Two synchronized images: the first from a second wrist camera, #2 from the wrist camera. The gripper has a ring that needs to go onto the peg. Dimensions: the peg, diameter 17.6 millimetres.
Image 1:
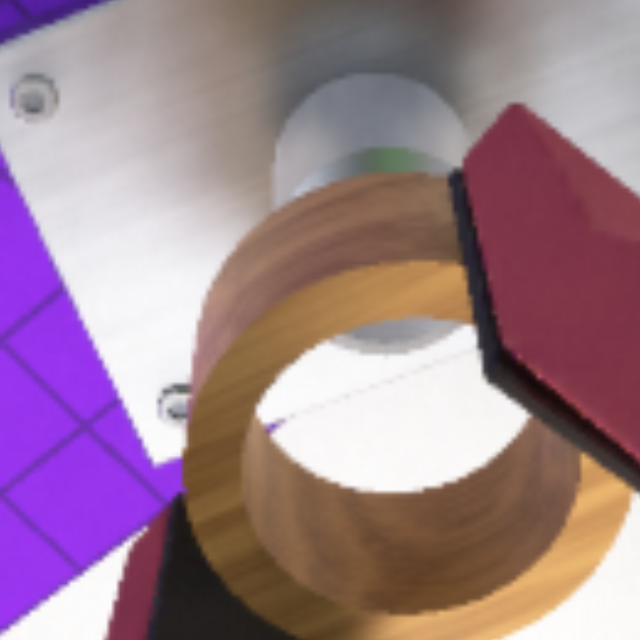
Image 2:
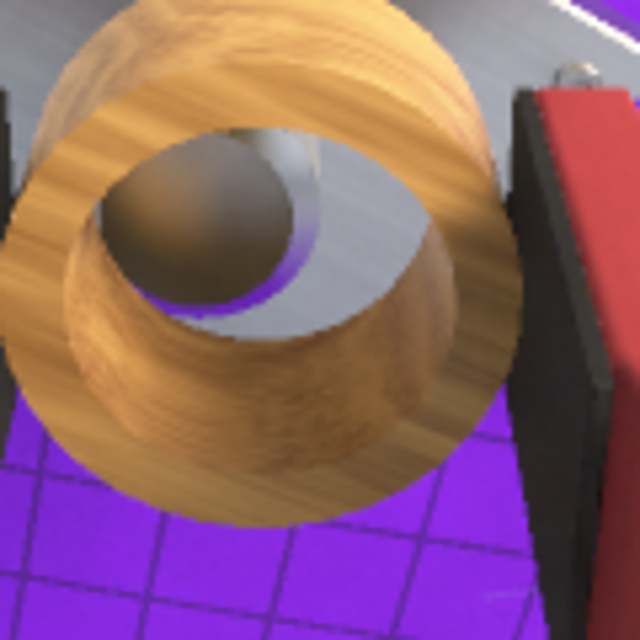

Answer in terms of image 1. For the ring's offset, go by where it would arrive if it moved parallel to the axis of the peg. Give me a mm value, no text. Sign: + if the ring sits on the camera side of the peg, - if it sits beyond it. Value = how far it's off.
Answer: -6.3
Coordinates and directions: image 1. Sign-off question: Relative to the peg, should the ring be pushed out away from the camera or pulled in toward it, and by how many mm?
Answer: In toward the camera, 6.3 mm
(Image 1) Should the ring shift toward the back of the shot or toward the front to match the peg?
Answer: Toward the front
